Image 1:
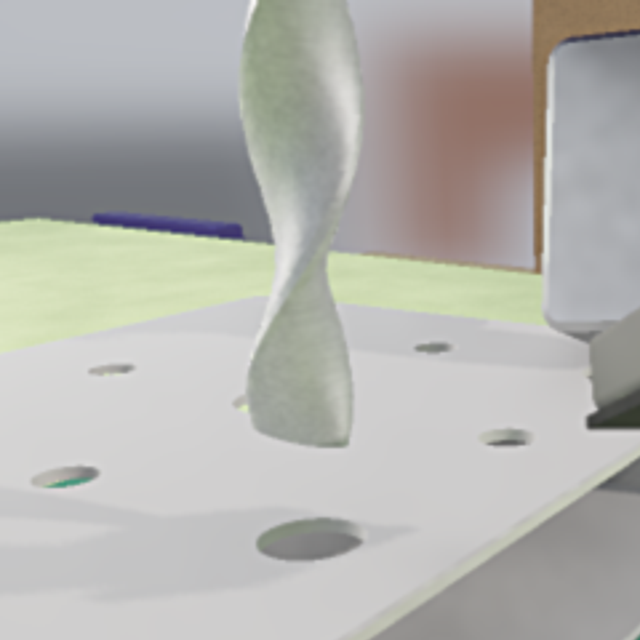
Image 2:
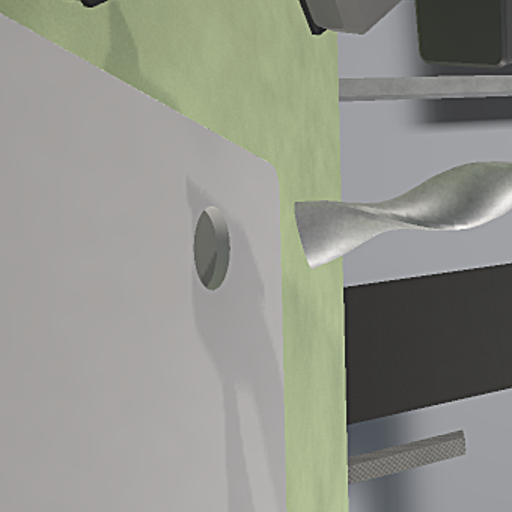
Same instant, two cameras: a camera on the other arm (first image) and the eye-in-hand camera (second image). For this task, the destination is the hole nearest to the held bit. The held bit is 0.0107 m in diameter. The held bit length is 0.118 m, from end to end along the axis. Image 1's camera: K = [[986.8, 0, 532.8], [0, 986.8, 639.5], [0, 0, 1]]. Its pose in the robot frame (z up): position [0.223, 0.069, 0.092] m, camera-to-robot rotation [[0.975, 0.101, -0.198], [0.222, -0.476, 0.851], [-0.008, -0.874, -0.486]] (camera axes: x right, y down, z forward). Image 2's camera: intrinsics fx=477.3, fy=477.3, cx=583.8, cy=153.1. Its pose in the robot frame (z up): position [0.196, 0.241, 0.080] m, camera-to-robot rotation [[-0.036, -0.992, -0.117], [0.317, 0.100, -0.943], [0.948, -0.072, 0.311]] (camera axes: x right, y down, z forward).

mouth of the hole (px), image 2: [213, 247]
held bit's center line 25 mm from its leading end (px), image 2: [468, 195]

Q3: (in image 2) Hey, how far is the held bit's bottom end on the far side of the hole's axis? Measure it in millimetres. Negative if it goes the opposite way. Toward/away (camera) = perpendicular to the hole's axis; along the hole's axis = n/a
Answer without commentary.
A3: 0.1
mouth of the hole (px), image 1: [311, 538]

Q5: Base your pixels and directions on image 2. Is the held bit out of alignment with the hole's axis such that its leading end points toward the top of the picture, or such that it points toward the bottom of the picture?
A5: down

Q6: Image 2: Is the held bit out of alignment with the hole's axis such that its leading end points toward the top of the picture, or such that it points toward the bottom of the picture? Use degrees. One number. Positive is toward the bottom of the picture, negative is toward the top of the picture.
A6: 8
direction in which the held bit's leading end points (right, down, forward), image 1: [-0.13, 0.84, 0.53]
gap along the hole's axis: 11.6 mm
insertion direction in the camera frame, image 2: [-0.95, 0.07, -0.31]
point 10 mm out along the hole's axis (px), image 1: [300, 449]
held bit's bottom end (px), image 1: [300, 435]
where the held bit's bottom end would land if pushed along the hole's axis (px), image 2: [213, 245]
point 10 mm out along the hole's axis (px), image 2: [292, 238]
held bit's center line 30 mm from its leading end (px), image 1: [302, 108]
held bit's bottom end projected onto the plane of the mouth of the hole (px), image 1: [313, 539]
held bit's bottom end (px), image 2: [304, 235]
